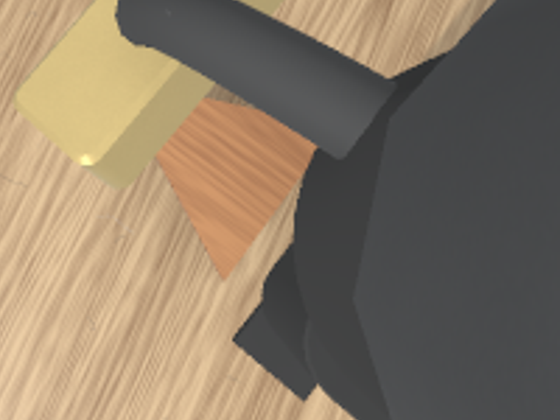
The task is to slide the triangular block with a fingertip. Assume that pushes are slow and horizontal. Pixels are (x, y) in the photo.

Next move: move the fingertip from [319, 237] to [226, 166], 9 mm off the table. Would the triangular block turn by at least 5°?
No.

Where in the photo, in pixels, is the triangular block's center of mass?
[221, 161]

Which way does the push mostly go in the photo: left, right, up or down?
left
